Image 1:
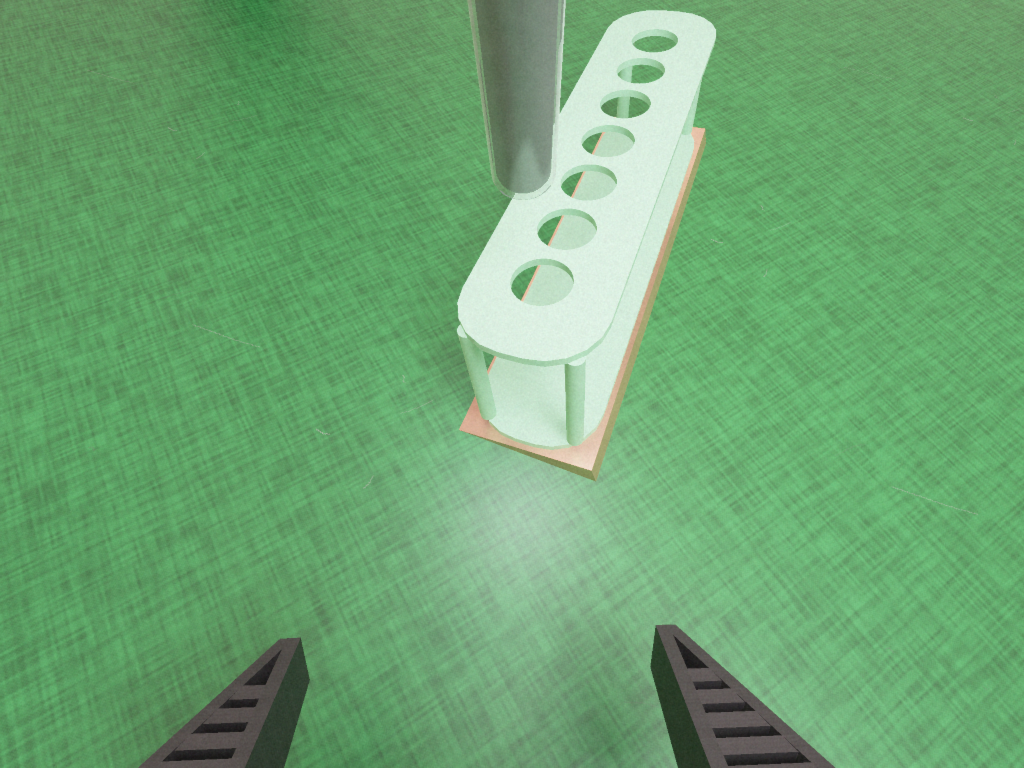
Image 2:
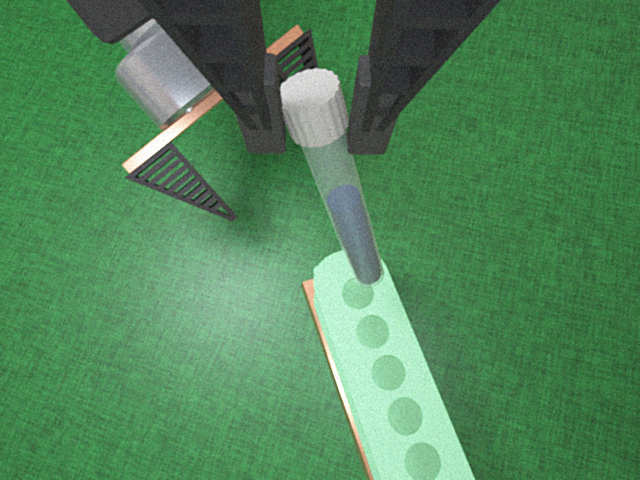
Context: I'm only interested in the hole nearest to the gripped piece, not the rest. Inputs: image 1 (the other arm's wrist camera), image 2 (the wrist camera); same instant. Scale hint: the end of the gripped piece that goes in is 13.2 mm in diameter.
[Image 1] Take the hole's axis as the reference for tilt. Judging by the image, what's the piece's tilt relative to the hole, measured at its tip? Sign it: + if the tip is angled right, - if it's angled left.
-1.8°
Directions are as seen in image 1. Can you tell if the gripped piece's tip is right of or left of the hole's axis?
left
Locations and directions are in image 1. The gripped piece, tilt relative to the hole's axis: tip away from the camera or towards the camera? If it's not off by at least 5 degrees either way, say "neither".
away
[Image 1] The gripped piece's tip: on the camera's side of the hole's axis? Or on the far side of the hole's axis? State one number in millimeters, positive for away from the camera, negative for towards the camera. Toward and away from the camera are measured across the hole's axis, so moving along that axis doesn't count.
0
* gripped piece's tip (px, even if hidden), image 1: (523, 173)
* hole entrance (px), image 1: (541, 281)
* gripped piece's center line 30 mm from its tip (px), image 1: (519, 59)
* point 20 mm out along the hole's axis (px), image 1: (537, 218)
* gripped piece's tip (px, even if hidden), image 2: (369, 274)
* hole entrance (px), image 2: (357, 293)
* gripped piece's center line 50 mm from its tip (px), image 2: (345, 204)
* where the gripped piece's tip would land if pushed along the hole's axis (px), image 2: (361, 291)
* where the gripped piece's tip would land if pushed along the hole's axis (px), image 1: (533, 281)
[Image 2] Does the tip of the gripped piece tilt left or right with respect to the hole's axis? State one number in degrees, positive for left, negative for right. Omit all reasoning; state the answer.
-15.2
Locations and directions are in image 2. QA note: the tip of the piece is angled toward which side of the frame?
Right
